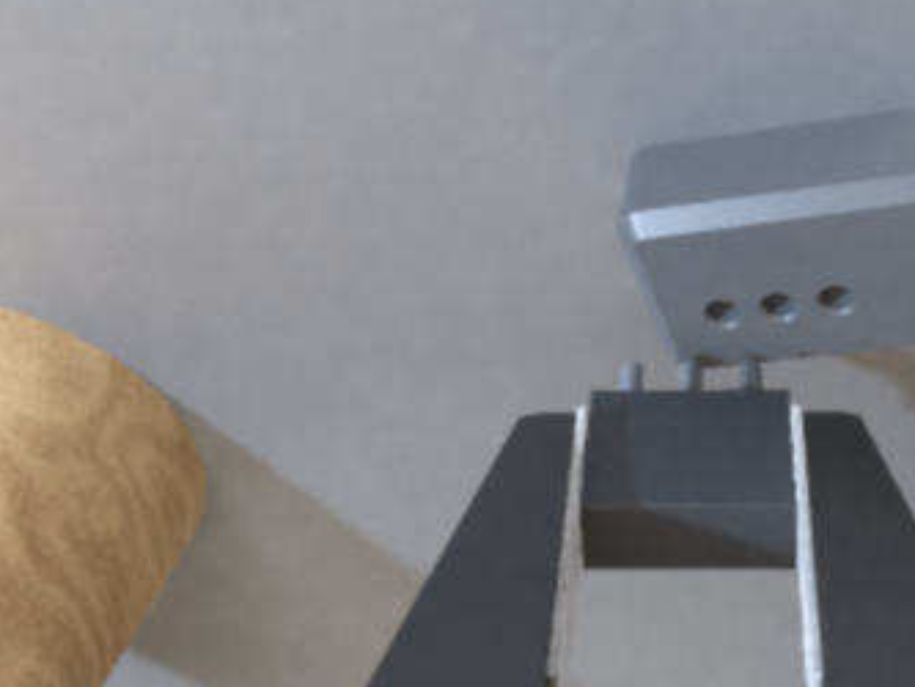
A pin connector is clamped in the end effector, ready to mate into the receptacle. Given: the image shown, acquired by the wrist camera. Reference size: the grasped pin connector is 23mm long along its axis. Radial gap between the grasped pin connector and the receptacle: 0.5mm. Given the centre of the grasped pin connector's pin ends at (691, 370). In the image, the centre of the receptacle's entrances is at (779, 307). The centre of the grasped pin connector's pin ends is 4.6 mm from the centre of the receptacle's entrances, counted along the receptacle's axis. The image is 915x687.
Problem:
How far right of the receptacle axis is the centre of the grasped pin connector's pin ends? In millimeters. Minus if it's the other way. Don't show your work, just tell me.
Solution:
-7.0
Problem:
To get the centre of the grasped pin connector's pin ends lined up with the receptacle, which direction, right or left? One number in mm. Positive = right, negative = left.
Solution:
7.0
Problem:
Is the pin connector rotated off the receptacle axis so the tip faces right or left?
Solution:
left
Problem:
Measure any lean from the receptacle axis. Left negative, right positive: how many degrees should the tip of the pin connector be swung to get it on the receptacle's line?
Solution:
4°
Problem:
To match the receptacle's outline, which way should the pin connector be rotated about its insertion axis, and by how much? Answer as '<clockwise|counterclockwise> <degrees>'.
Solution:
counterclockwise 14
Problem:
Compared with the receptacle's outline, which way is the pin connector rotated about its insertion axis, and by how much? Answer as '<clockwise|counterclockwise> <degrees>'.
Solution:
clockwise 14
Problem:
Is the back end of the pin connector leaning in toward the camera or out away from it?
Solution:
toward
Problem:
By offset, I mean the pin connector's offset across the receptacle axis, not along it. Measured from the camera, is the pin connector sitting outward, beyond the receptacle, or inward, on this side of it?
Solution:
Outward
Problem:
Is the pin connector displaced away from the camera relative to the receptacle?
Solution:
Yes
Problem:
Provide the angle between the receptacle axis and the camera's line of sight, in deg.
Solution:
47 deg
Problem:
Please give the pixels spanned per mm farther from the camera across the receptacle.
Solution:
7.9
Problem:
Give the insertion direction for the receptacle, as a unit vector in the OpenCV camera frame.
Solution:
[0.11, -0.62, 0.78]
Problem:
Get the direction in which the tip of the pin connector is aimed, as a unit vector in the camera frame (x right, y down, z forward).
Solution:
[0.03, -0.37, 0.93]
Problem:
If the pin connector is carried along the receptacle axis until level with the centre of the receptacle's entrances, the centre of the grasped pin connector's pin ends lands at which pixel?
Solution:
(696, 330)
